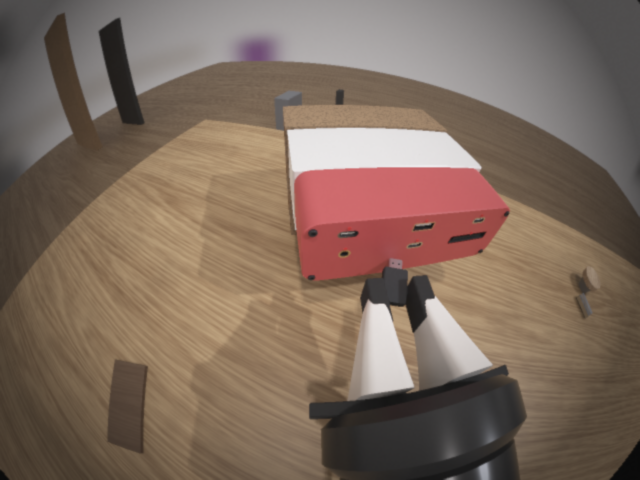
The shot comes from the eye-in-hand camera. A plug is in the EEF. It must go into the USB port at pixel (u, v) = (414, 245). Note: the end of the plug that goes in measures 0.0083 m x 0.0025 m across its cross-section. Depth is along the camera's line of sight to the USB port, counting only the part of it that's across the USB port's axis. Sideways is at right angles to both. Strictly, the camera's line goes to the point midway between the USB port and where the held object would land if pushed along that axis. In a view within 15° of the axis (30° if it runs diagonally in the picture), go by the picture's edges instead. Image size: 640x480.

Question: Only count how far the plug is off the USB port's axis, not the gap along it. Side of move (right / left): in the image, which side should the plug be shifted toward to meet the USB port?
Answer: Right
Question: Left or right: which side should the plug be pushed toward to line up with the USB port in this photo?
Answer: right
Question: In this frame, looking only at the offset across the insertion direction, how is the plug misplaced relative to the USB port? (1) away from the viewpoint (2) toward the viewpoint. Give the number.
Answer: 1
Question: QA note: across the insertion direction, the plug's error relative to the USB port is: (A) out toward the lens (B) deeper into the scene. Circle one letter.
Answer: B
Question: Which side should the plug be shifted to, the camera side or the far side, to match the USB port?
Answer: The camera side, 3.4 mm.
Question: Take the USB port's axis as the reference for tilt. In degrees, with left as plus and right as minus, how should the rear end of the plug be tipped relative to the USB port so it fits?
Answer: -20°
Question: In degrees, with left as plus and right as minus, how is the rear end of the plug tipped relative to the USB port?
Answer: +20°
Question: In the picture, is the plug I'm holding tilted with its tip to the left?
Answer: No
